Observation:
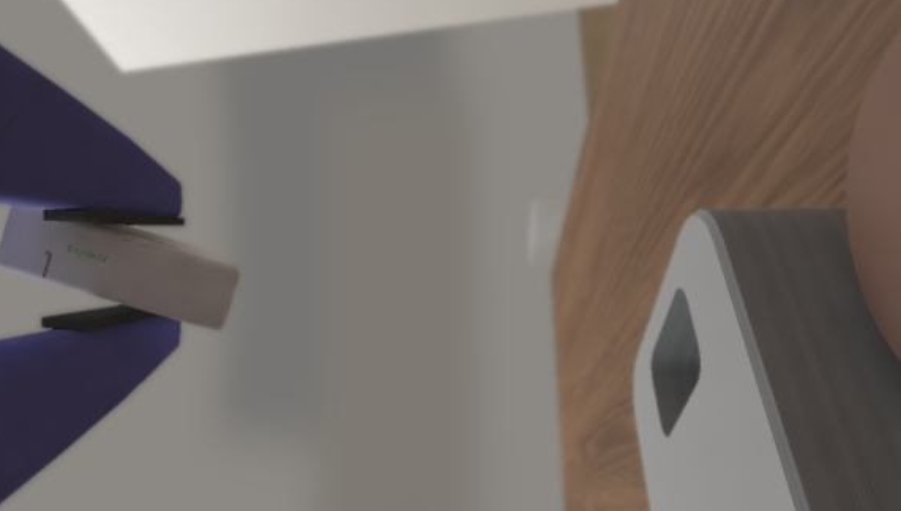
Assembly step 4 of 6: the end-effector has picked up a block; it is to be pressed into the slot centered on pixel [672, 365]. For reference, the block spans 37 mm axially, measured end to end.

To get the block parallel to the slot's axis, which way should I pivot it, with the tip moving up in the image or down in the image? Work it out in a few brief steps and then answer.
Tip at (227, 291)
30 mm back along its center line: (58, 241)
If it were straight, that would be at (86, 285)
The difference has a component of 36.7 px up in the image
At about 5.51 px/mm, that's 36.7 / 5.51 = 6.7 mm
Its back end leans asin(6.7 / 30) = 13° that way, so its tip points down in the image
Final answer: Up

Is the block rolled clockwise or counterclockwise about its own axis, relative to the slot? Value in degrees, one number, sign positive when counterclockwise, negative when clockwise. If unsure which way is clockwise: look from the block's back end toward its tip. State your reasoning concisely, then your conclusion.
Across its tip, its midline runs from (219, 317) to (235, 265)
Matched to the slot, that would run from (221, 315) to (232, 269)
So it's rolled about 38° clockwise
Final answer: -38

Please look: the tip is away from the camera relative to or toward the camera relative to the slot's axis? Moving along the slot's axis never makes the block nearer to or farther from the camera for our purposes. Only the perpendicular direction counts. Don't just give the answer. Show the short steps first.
Tip at (227, 291), slot at (672, 365)
Gap along the axis ≈ 68.5 mm
Pushed straight in, it lands at (721, 312)
Its miss has a component of 52.2 px toward the camera
Scale that way ≈ 2.19 px/mm
Offset = 52.2 / 2.19 = 23.8 mm
Final answer: Toward

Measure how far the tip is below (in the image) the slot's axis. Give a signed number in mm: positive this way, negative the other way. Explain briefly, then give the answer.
Tip at (227, 291), slot at (672, 365)
Gap along the axis ≈ 68.5 mm
Pushed straight in, it lands at (721, 312)
Its miss has a component of 55.7 px up in the image
Scale that way ≈ 7.11 px/mm
Offset = 55.7 / 7.11 = 7.8 mm
Final answer: -7.8

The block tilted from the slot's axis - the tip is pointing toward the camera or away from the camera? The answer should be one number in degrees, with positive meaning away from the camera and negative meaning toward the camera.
31

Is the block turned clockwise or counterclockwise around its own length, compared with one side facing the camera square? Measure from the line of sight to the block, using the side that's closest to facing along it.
Clockwise
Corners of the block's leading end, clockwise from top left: (231, 259), (240, 273), (222, 330), (216, 306)
